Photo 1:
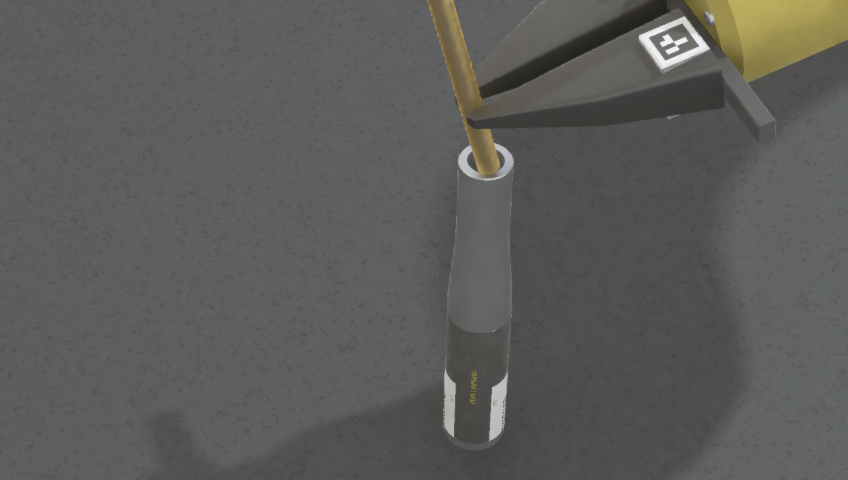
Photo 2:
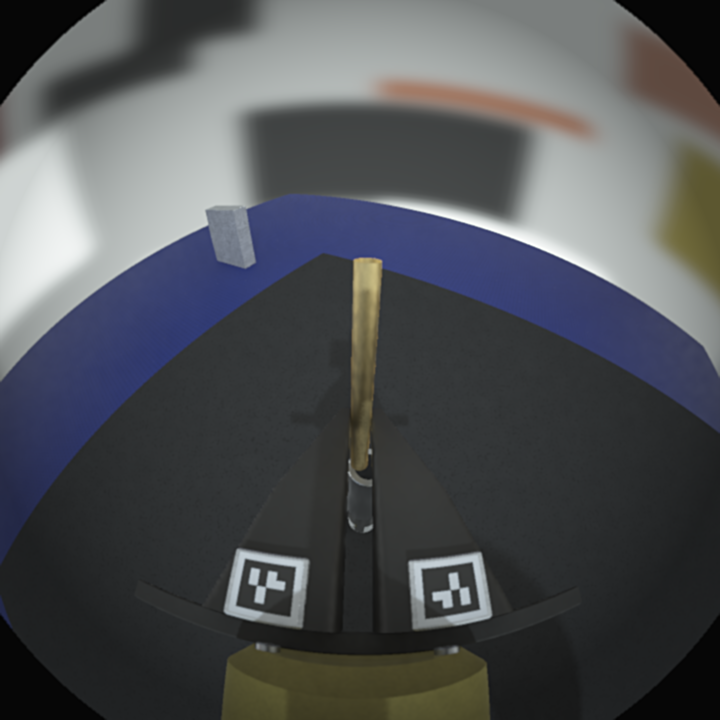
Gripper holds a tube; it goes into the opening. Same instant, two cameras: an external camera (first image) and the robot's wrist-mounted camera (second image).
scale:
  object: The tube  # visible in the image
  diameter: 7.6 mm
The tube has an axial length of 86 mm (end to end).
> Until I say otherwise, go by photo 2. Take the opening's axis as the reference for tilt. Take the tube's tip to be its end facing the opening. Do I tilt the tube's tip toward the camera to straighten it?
No.

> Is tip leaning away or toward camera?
toward

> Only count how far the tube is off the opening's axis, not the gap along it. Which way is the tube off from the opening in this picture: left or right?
left

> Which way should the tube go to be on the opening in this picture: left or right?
right

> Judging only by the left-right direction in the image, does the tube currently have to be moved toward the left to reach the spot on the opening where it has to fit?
No

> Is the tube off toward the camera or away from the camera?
away from the camera

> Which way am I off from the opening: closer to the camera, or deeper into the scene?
Deeper into the scene.
